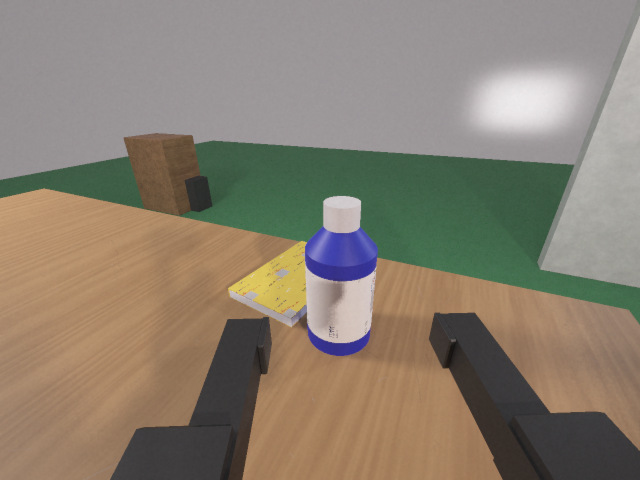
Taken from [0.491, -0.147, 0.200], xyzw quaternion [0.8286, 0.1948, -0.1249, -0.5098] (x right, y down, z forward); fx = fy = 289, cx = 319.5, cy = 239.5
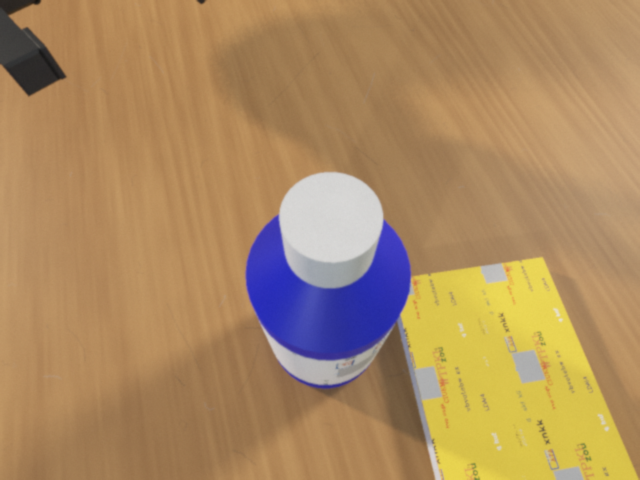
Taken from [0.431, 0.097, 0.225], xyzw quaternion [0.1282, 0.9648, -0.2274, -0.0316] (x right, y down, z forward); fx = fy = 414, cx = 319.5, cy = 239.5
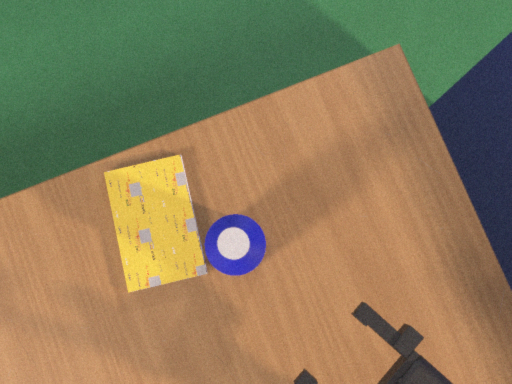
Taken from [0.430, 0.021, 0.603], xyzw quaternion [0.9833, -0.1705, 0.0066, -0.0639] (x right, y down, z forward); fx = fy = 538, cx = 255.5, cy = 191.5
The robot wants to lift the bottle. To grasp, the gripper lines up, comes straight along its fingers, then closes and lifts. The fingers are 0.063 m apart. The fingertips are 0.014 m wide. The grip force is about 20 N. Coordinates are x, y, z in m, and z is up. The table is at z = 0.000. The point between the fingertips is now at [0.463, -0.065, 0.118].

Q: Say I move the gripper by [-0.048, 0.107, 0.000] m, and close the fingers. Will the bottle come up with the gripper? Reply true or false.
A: true
